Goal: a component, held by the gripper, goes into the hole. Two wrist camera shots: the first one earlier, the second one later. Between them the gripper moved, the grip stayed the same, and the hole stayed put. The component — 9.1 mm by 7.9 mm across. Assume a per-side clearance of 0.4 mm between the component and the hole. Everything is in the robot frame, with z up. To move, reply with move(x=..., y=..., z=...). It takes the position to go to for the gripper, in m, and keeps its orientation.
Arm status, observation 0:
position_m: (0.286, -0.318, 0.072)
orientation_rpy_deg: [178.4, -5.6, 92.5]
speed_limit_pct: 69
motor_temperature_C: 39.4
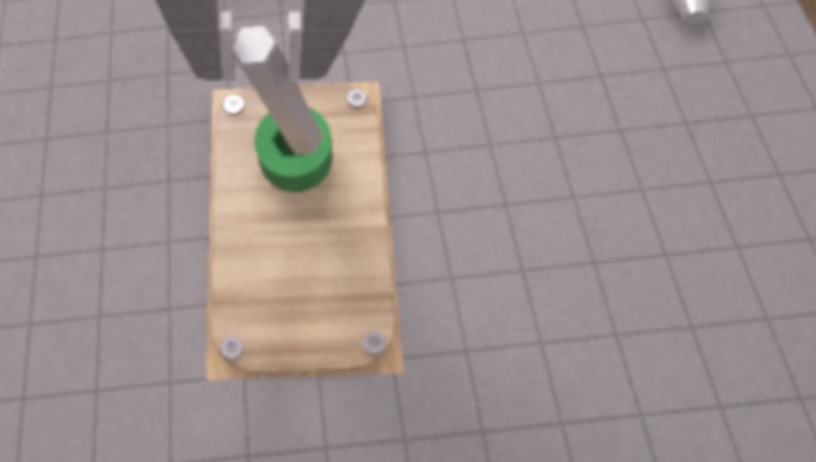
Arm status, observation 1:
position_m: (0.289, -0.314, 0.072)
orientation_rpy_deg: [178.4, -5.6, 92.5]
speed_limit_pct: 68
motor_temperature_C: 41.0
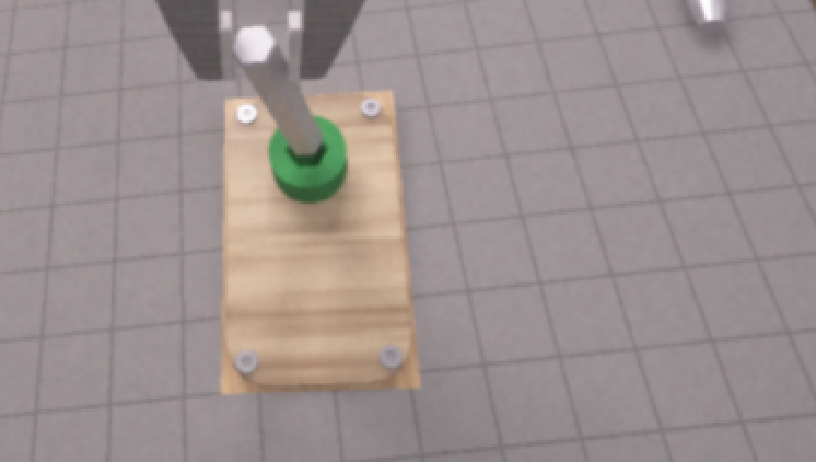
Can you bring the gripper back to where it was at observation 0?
move(x=0.286, y=-0.318, z=0.072)
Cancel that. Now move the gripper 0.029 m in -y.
move(x=0.289, y=-0.343, z=0.072)
